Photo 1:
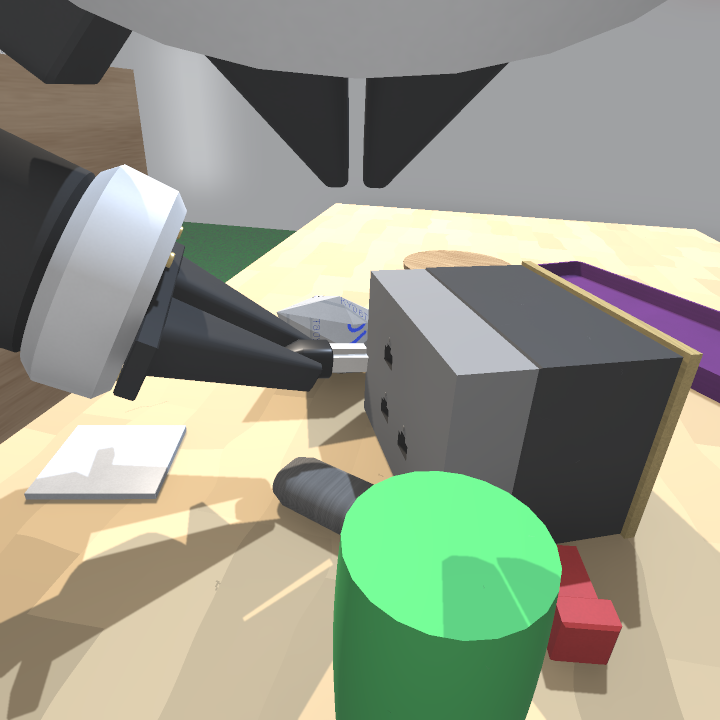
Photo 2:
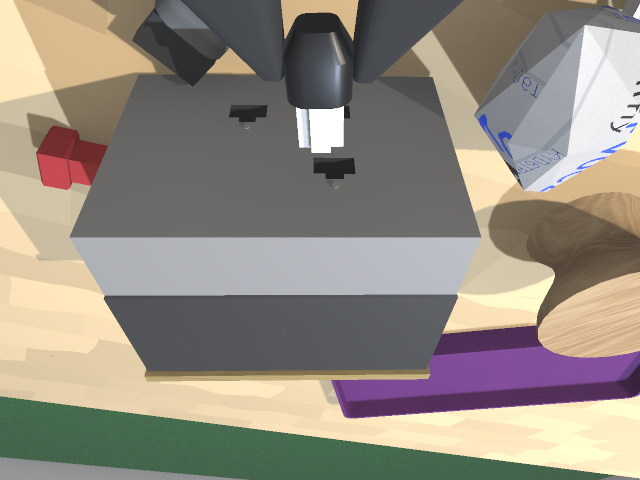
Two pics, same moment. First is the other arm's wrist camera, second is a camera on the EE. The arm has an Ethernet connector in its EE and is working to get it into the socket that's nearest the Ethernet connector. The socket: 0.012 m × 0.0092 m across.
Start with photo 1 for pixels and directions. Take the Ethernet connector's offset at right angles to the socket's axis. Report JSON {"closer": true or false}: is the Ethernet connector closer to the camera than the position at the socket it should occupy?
{"closer": true}
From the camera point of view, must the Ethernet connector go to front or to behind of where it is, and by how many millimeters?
To behind, 4.8 mm
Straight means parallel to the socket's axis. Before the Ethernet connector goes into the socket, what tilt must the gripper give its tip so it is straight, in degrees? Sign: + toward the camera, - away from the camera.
+5°
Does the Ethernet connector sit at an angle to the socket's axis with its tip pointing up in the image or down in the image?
Down
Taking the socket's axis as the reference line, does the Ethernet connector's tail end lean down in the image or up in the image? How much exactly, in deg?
Up, 3°
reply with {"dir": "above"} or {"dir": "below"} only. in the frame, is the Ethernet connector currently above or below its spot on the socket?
{"dir": "above"}
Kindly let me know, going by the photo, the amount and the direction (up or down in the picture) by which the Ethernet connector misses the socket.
Up, 0.6 mm
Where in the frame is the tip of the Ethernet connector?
(364, 358)
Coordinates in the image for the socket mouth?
(388, 357)
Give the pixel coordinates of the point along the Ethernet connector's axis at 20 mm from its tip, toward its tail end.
(316, 358)
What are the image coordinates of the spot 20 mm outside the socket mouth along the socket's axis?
(342, 360)
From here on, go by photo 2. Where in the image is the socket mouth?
(334, 165)
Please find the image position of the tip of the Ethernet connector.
(321, 139)
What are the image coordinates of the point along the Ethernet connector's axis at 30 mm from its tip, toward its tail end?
(317, 34)
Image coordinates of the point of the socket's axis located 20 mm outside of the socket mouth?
(337, 106)
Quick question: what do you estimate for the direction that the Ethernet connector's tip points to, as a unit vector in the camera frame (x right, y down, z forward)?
[0.03, 0.58, 0.82]
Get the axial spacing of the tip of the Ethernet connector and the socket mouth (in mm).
11.7 mm
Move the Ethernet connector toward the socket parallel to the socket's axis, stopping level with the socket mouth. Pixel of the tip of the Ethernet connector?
(320, 171)
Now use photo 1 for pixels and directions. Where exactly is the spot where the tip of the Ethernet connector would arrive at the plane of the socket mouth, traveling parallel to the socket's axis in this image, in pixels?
(391, 356)
